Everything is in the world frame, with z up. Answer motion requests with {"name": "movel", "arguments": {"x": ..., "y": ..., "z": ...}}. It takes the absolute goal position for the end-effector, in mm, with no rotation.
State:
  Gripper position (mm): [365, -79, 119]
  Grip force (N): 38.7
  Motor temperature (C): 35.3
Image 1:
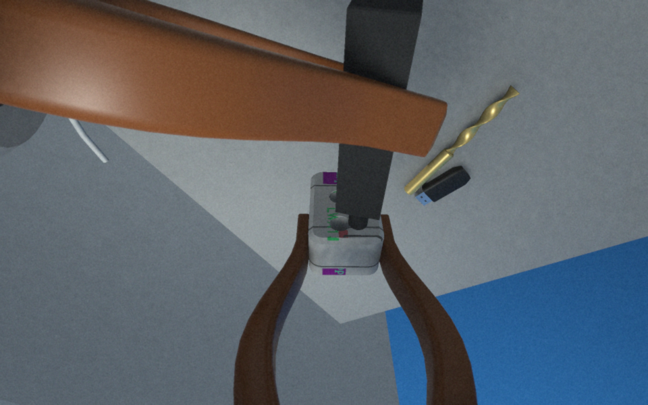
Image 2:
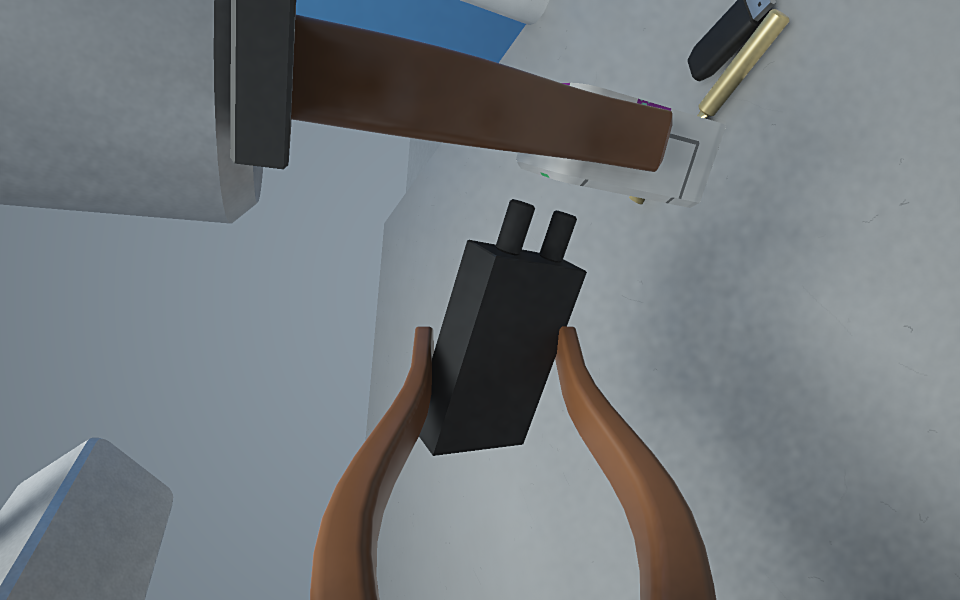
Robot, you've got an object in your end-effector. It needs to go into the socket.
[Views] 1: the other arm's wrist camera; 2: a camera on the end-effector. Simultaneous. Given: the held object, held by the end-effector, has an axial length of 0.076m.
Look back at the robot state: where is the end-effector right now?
[365, -79, 119]
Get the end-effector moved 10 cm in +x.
{"name": "movel", "arguments": {"x": 465, "y": -79, "z": 119}}
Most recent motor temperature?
35.3 C
